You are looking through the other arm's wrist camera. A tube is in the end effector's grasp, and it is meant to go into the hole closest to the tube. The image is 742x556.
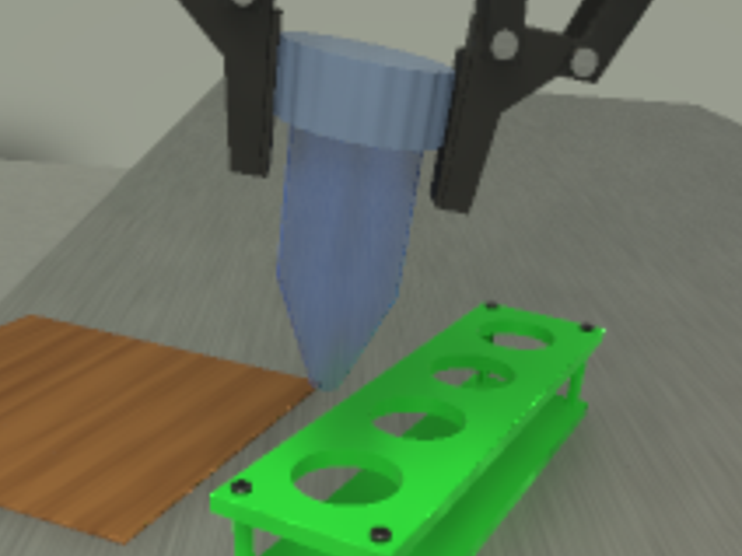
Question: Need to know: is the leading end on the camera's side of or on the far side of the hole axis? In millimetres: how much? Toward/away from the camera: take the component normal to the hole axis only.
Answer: 0.7 mm to the camera's side
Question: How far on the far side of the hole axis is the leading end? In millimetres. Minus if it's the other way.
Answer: -0.7
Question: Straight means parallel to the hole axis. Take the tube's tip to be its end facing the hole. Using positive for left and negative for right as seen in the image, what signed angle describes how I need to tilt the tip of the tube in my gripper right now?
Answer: -6.4°
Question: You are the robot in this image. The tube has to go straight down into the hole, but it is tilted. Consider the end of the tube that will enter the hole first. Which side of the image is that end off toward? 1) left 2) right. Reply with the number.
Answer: 1
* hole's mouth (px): (347, 476)
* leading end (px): (324, 384)
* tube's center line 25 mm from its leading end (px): (338, 279)
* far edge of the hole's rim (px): (347, 449)
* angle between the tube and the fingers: 0.0°
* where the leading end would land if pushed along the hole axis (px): (323, 476)
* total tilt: 6.4°
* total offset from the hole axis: 6.1 mm
